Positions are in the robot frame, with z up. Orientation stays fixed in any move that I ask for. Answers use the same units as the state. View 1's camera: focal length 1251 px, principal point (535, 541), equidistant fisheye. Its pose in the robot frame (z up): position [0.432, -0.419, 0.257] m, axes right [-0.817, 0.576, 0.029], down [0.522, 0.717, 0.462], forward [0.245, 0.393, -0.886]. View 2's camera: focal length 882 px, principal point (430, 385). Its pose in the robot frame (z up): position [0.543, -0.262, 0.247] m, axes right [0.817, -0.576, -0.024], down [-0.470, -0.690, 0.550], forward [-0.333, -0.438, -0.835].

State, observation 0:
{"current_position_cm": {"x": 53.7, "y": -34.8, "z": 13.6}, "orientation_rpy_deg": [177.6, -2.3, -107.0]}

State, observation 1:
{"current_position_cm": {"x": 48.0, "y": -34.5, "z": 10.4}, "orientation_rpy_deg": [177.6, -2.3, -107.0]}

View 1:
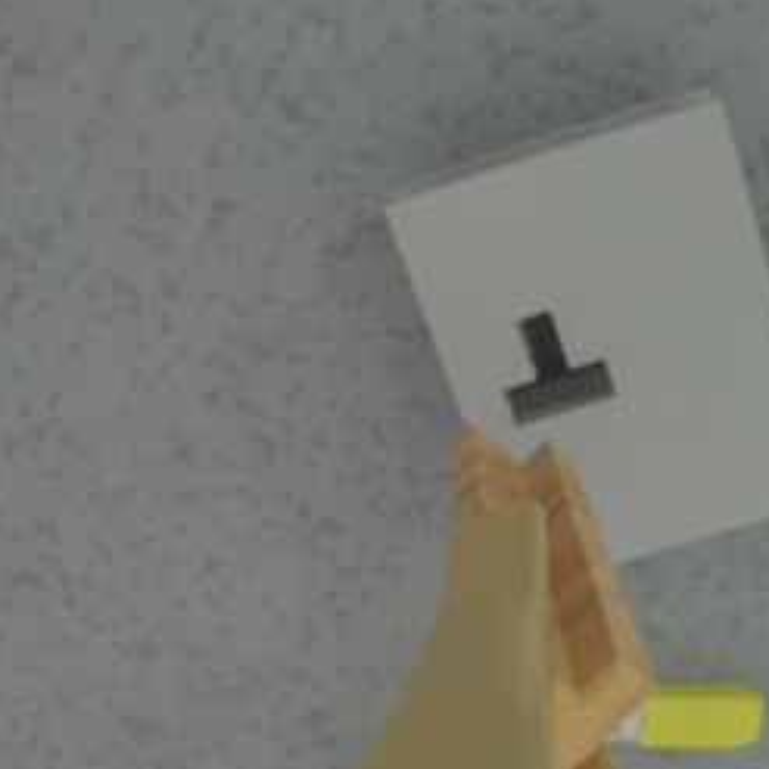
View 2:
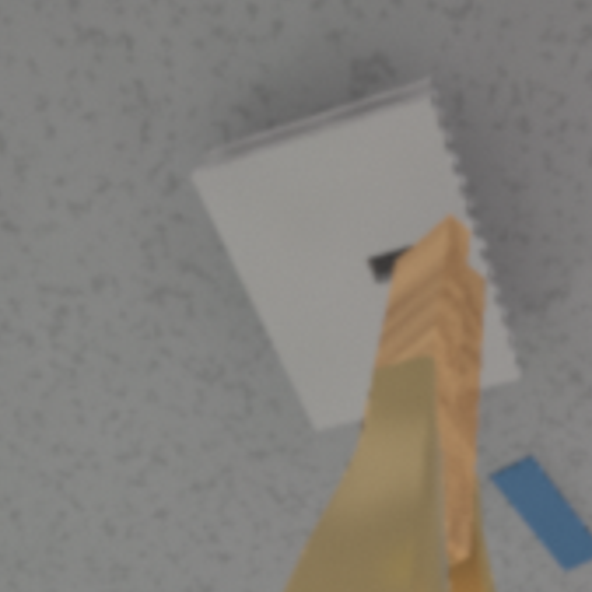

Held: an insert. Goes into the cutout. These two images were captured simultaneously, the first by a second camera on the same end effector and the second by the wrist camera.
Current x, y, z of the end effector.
{"x": 48.0, "y": -34.5, "z": 10.4}
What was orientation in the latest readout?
[177.6, -2.3, -107.0]
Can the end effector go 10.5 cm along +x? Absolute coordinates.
{"x": 58.5, "y": -34.5, "z": 10.4}
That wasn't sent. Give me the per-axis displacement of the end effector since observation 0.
{"x": -5.7, "y": 0.3, "z": -3.2}
